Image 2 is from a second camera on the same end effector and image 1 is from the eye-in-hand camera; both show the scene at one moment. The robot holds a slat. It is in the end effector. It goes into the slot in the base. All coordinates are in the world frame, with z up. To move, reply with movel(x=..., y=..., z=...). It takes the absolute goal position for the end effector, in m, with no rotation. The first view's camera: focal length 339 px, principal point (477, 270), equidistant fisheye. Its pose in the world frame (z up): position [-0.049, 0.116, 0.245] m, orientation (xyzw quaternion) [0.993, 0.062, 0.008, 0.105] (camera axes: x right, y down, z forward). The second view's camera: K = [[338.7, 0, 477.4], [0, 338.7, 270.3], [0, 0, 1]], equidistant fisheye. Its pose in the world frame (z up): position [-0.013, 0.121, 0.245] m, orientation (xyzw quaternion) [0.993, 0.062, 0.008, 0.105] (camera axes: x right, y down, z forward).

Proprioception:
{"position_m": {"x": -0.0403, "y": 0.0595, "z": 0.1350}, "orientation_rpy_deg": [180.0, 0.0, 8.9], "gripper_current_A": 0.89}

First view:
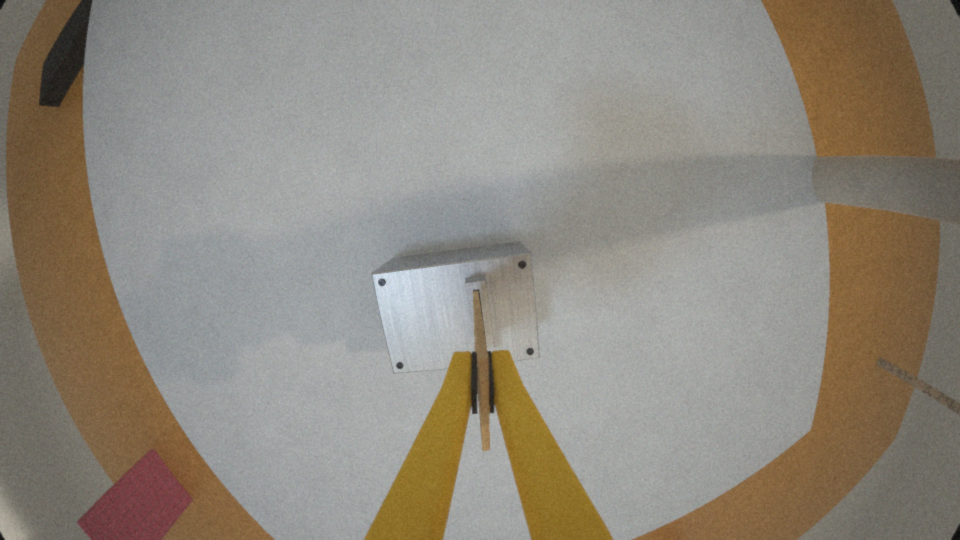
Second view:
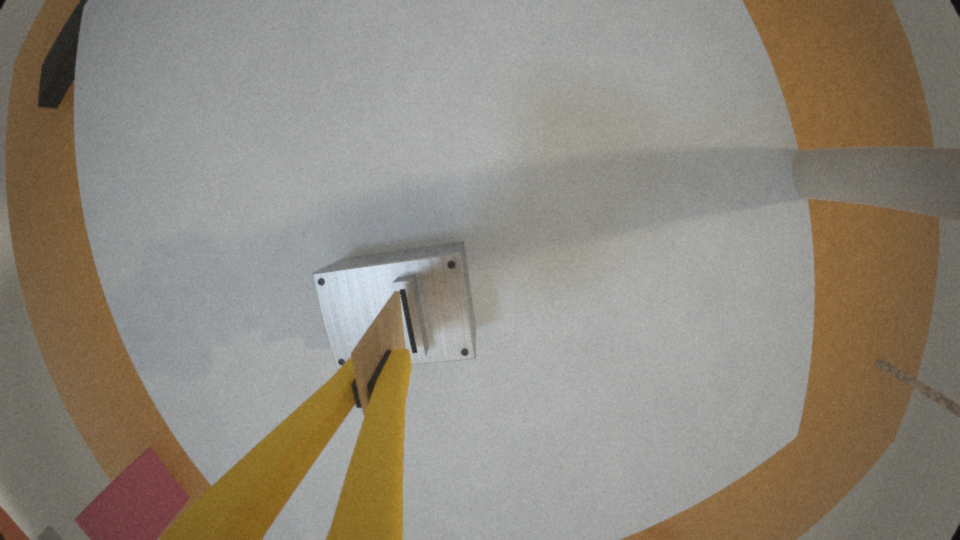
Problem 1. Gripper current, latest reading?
0.89 A

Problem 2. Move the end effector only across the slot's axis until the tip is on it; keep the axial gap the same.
movel(x=-0.0381, y=0.0580, z=0.1350)
